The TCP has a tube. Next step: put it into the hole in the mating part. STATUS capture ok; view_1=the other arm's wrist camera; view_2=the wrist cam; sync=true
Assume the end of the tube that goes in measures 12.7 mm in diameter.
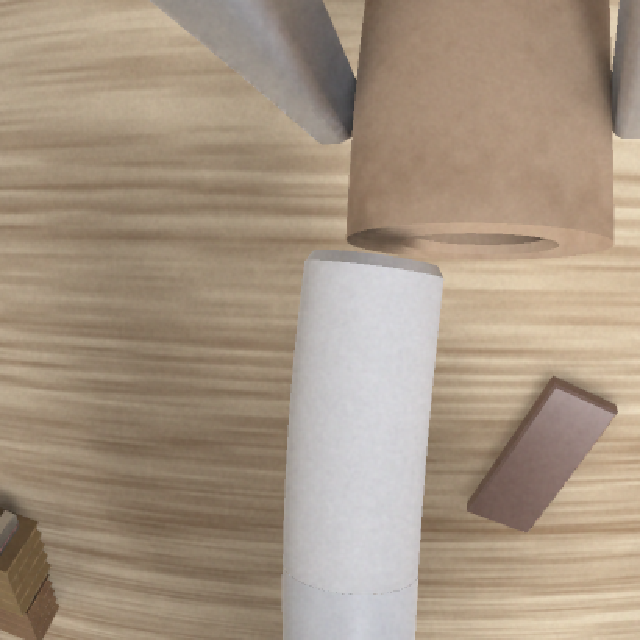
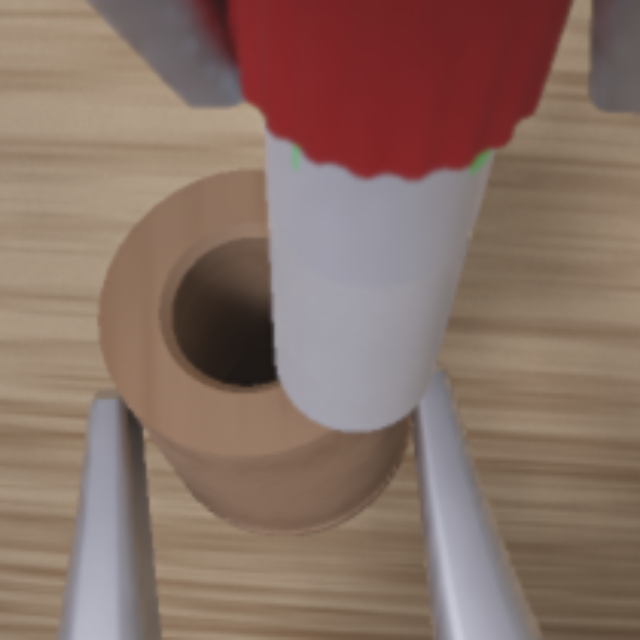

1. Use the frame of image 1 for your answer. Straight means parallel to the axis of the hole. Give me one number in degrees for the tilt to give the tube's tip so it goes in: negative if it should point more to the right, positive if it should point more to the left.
+6°
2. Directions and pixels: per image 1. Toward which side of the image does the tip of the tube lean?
Right
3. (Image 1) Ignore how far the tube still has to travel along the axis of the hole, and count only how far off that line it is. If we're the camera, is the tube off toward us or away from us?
toward us
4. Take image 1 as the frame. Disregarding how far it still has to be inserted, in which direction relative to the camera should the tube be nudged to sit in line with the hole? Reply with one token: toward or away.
away
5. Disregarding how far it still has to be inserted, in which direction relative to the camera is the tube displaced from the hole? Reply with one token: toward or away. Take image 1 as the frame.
toward
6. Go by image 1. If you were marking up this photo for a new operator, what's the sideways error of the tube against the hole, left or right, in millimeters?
Left, 9.8 mm
